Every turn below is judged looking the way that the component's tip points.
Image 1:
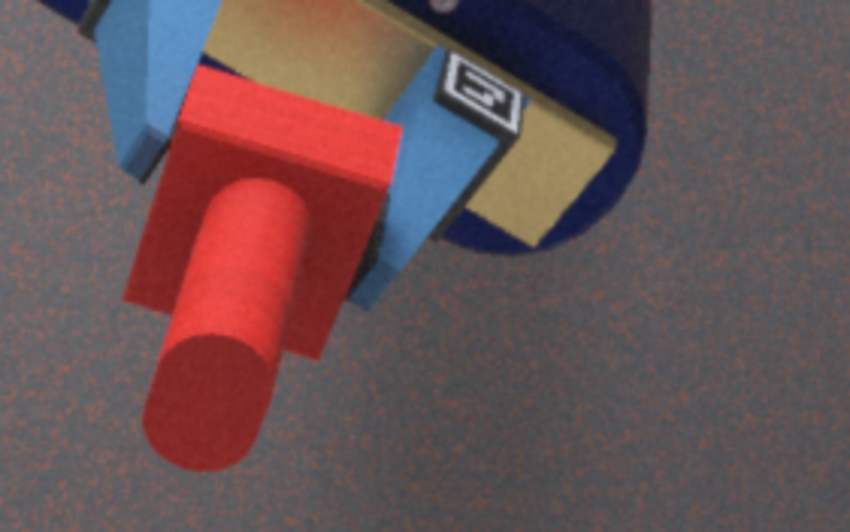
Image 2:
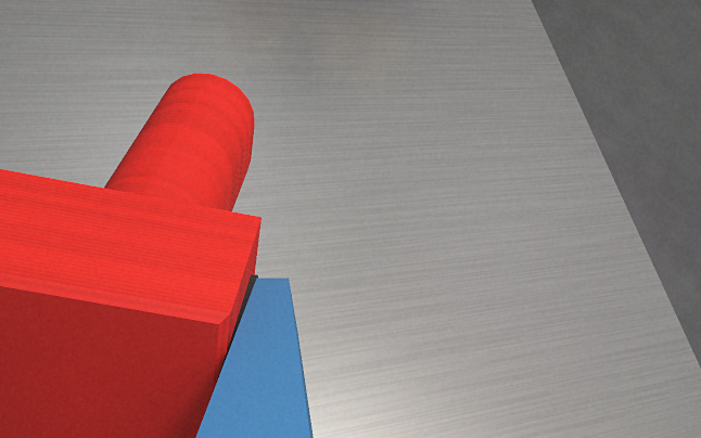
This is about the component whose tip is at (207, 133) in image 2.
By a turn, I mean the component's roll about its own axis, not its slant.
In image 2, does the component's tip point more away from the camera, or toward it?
Away
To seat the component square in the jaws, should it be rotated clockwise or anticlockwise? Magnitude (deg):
Anticlockwise, 14 degrees
